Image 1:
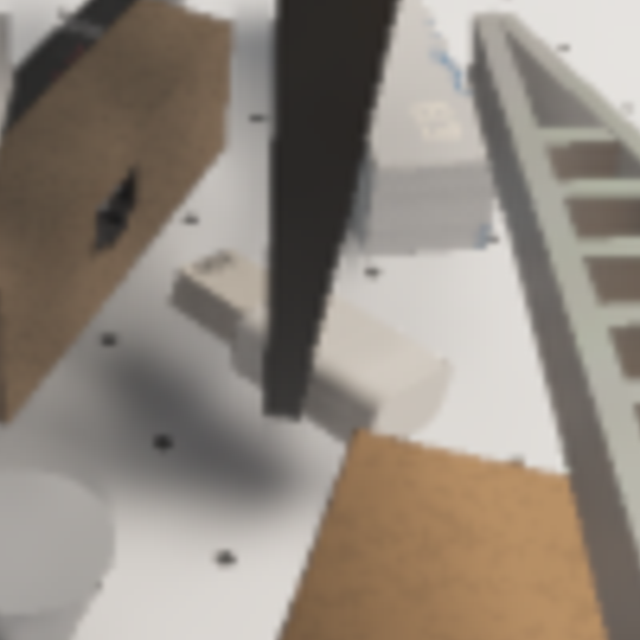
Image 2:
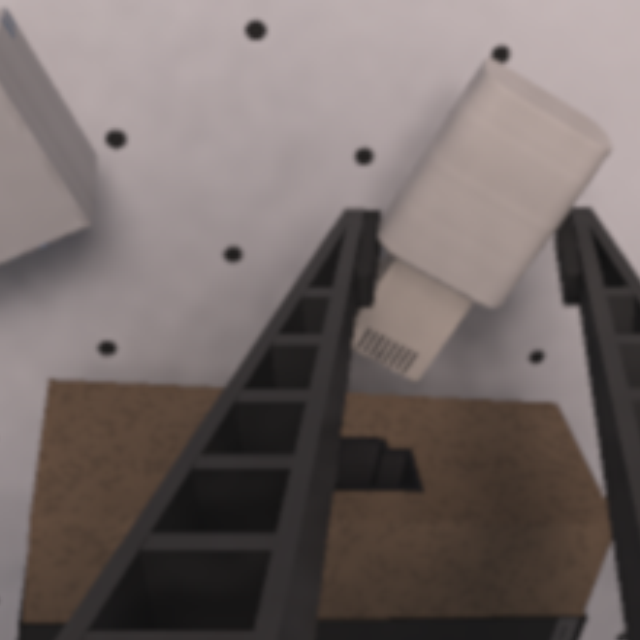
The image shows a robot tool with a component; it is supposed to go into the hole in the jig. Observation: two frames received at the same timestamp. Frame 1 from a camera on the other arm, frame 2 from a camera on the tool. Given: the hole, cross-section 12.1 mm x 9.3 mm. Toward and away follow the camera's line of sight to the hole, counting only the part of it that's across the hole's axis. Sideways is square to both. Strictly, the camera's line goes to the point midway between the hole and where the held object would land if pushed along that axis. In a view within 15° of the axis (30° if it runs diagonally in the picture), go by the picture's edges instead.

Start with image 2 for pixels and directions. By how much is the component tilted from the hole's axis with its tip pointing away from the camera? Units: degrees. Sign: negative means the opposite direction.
-4.8
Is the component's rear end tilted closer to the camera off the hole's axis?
No
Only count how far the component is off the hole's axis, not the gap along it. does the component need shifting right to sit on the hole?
yes
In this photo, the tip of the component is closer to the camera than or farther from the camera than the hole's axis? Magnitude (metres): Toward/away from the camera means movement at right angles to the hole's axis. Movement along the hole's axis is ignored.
0.007 m farther
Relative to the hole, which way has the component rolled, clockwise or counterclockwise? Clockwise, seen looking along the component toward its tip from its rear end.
Clockwise
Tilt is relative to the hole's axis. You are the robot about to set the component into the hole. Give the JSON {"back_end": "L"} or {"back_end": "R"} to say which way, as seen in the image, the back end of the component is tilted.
{"back_end": "R"}
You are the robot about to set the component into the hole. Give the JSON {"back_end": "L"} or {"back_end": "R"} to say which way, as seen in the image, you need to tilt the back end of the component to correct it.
{"back_end": "L"}
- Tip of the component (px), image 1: [199, 275]
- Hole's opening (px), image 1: [116, 209]
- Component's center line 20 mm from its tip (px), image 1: [298, 340]
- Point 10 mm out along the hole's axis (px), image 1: [176, 229]
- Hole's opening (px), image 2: [368, 468]
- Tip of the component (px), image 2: [379, 350]
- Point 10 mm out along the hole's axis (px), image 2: [382, 409]
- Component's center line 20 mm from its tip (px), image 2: [458, 234]
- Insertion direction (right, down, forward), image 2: [-0.22, 0.87, 0.45]
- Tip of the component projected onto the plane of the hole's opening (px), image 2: [360, 433]
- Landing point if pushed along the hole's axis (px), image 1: [115, 246]
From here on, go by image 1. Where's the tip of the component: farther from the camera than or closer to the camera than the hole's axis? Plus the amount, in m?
0.005 m farther
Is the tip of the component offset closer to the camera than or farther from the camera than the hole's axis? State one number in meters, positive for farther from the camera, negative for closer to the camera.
0.005
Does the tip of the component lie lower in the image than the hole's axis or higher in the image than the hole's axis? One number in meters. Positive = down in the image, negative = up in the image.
0.005
